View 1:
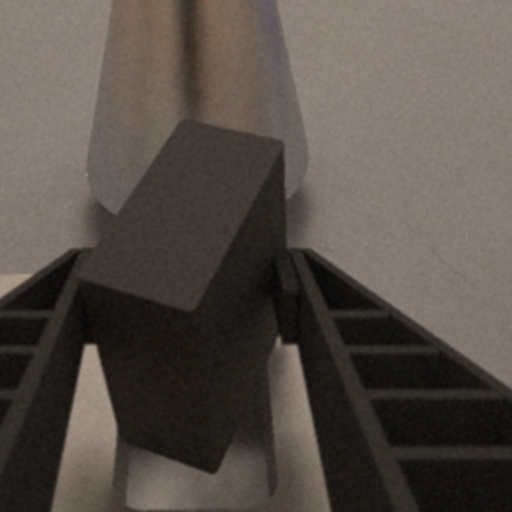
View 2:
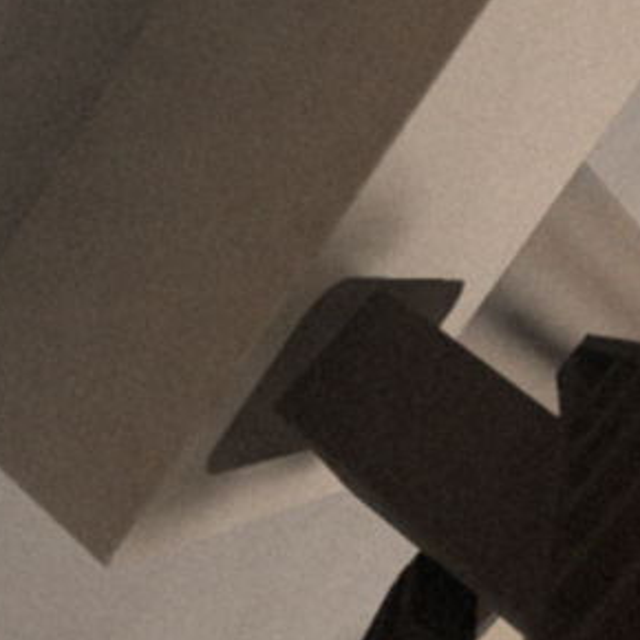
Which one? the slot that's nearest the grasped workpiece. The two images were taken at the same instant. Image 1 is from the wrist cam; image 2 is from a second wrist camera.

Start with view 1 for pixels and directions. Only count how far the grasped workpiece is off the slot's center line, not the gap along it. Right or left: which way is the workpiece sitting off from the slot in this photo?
right

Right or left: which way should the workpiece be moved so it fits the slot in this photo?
left

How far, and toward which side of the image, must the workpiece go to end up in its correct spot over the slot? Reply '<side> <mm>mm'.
left 2.1mm

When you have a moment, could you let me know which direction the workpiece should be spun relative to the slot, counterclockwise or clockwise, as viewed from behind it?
Counterclockwise

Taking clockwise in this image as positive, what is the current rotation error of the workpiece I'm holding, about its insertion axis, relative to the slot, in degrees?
+24°

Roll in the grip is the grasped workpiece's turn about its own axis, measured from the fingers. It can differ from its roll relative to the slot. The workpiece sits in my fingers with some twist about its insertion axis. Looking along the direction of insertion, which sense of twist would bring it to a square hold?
Counterclockwise

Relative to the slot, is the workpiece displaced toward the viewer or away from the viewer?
Away from the viewer

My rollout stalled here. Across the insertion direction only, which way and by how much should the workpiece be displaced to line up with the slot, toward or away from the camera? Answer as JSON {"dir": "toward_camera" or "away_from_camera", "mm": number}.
{"dir": "toward_camera", "mm": 2.5}

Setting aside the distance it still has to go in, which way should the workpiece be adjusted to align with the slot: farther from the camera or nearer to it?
Nearer

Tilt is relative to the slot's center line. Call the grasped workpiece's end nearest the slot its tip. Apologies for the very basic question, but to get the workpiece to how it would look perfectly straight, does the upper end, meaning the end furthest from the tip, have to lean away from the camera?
Yes

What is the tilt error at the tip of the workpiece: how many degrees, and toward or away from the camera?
6° away from the camera

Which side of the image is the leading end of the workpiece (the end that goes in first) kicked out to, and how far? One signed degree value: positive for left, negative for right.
-4°
